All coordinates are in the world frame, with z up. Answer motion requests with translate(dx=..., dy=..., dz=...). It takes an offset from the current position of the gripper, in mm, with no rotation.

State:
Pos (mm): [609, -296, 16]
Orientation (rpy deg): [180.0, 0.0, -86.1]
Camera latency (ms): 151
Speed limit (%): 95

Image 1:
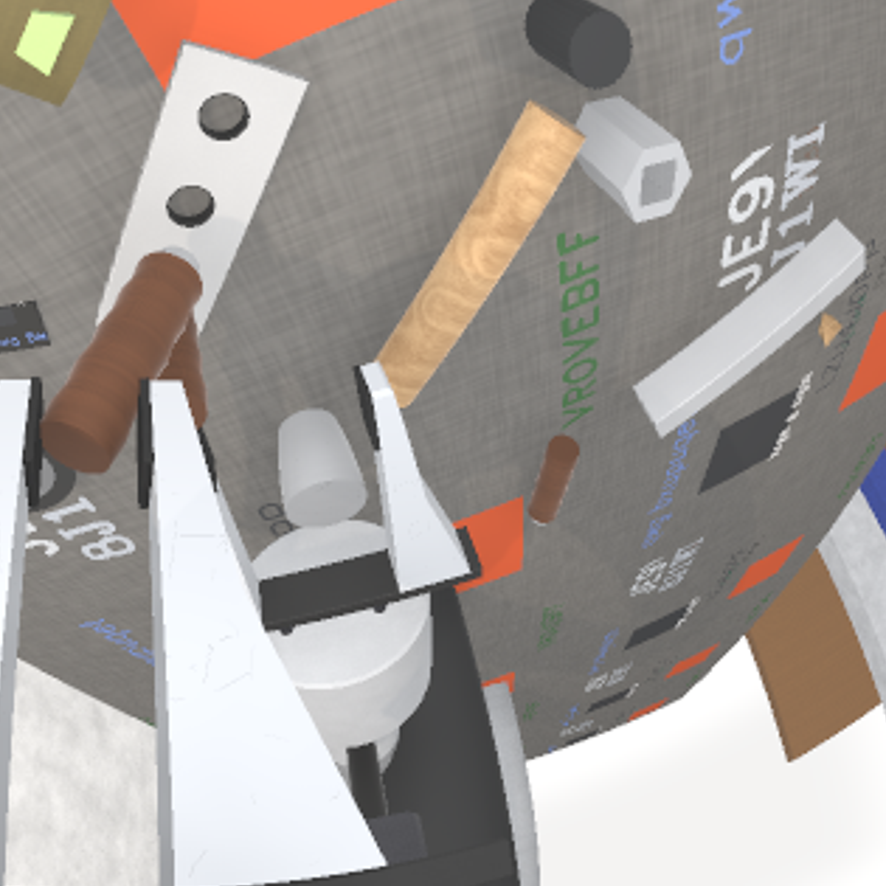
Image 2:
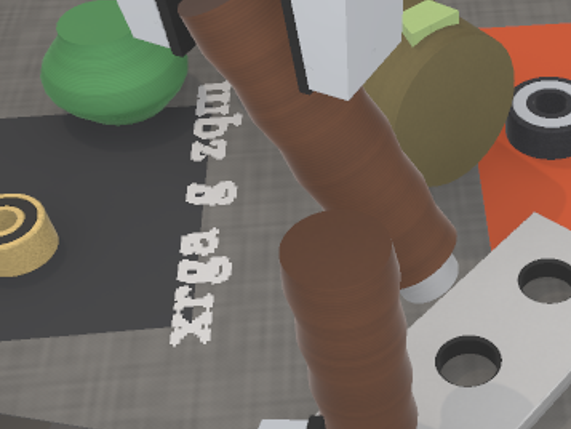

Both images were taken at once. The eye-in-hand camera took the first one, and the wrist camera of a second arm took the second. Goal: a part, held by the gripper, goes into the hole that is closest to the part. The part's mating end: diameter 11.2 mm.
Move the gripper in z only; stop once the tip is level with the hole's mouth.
translate(dx=0, dy=0, dz=-23)
